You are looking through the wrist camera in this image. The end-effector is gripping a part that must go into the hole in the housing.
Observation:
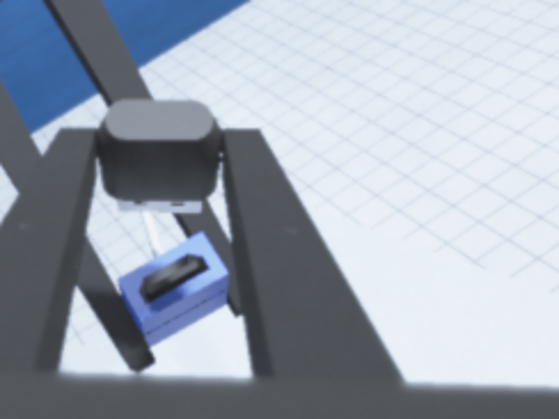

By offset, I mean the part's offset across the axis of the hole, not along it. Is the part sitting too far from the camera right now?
Yes
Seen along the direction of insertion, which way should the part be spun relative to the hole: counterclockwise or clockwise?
It should be spun counterclockwise.
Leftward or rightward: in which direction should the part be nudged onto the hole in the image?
Rightward
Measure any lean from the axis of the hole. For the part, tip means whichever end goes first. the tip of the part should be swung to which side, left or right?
right
